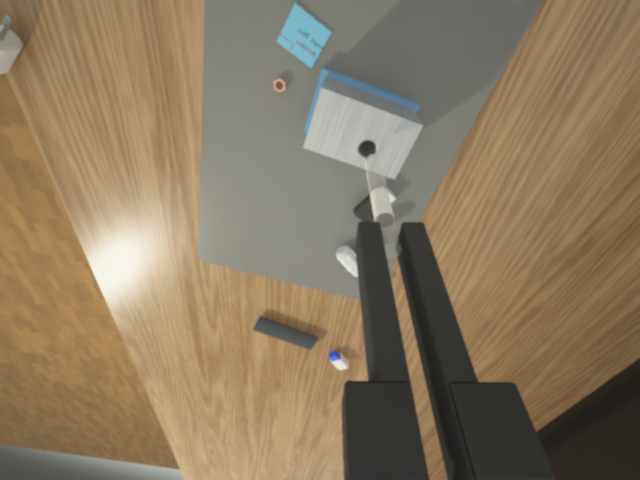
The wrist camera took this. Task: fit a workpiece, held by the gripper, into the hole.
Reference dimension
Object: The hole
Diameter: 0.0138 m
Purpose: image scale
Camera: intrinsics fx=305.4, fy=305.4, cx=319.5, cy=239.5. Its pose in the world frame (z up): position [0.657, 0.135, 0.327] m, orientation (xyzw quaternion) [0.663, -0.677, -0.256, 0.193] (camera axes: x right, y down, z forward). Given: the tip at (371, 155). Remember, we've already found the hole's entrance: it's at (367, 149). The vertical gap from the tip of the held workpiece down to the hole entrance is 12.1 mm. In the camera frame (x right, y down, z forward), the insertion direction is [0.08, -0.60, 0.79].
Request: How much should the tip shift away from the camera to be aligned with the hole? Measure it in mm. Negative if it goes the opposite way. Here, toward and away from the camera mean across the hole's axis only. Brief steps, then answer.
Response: Tip at (371, 155), hole at (367, 149)
Gap along the axis ≈ 12.1 mm
Pushed straight in, it lands at (370, 149)
Its miss has a component of 0.6 px further from the camera
Scale that way ≈ 1.24 px/mm
Offset = 0.6 / 1.24 = 0.5 mm
Final answer: -0.5

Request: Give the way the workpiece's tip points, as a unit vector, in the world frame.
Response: [0.14, 0.06, -0.99]

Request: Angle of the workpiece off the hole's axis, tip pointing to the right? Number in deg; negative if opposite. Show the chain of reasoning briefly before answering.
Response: Tip at (371, 155)
50 mm back along its center line: (379, 196)
If it were straight, that would be at (375, 186)
The difference has a component of 2.9 px to the right
At about 1.64 px/mm, that's 2.9 / 1.64 = 1.8 mm
Its back end leans asin(1.8 / 50) = 2° that way, so its tip points to the left
Final answer: -2

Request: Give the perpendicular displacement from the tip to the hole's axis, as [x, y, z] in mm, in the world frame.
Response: [0.2, 1.9, 0.0]

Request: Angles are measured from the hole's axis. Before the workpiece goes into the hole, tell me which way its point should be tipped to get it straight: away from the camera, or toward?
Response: Away

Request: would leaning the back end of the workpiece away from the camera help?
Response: no

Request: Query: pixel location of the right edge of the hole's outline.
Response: (376, 147)

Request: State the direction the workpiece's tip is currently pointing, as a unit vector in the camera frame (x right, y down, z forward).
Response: [0.01, -0.71, 0.70]

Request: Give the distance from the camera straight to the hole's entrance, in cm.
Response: 25.1 cm

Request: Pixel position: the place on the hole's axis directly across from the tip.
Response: (368, 155)
